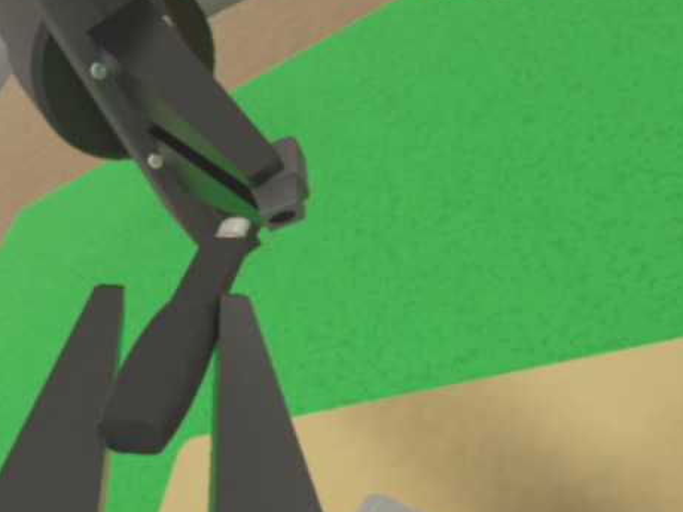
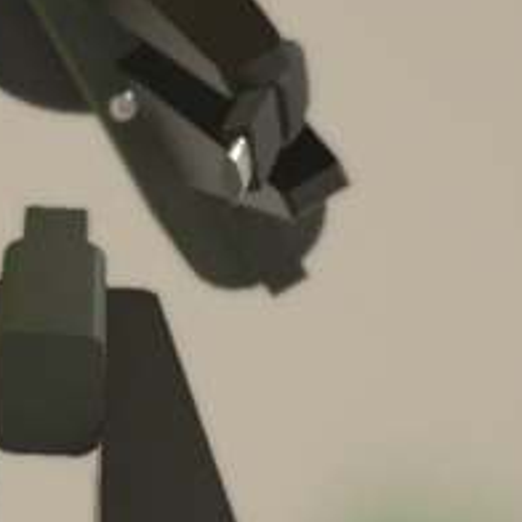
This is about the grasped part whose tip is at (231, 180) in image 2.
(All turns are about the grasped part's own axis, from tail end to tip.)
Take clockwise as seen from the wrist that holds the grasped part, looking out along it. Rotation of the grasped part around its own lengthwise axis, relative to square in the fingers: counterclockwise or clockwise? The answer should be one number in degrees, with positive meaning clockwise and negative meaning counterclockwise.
-14

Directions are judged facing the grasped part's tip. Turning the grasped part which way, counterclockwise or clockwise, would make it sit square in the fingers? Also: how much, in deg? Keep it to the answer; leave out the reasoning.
14 deg counterclockwise

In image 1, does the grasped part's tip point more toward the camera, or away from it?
away
